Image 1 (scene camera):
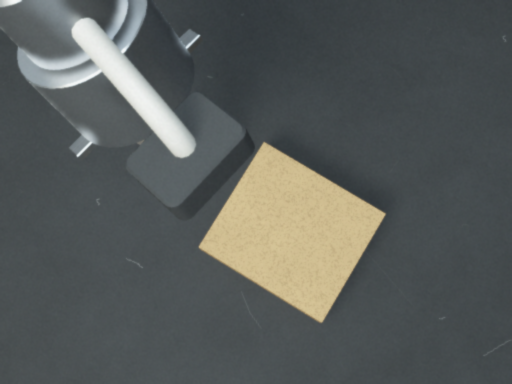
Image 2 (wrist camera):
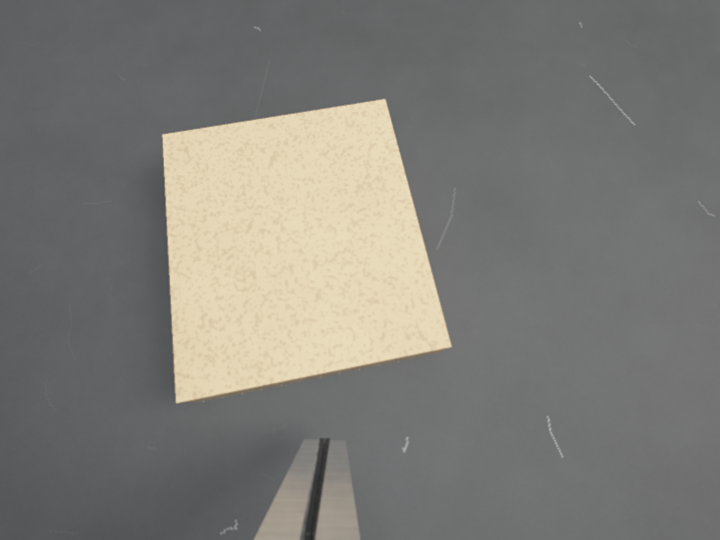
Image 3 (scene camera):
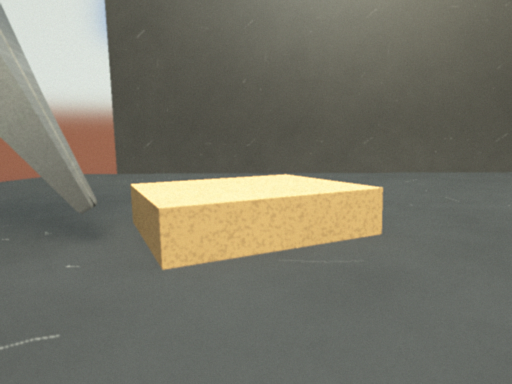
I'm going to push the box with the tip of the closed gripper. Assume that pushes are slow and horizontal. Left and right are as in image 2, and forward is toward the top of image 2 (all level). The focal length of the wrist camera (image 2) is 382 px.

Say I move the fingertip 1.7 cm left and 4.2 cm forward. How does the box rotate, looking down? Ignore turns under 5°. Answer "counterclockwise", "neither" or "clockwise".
clockwise

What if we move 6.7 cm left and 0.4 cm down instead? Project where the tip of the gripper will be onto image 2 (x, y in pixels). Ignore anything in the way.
(120, 443)

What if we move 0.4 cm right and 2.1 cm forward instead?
(339, 376)

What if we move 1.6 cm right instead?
(375, 444)

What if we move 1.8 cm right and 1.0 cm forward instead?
(379, 411)
